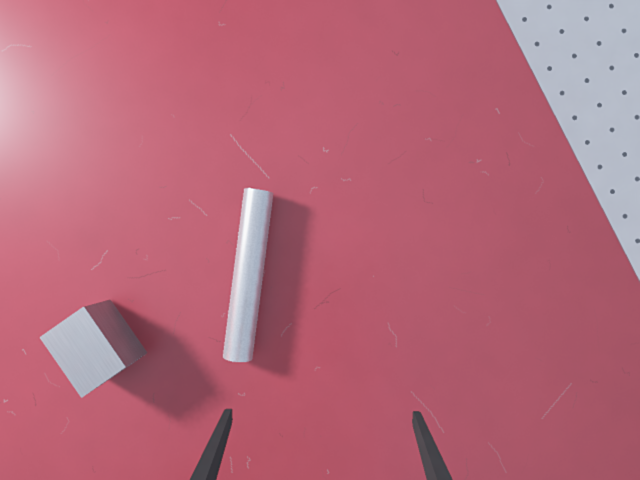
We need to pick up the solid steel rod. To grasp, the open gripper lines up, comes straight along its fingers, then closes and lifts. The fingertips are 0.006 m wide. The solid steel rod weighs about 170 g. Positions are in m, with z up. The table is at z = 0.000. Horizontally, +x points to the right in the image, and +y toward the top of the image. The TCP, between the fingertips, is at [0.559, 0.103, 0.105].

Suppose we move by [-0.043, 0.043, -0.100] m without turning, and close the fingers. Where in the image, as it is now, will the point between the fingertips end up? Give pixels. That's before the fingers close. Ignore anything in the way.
[248, 273]

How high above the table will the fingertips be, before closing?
0.006 m

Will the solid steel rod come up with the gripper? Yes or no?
Yes
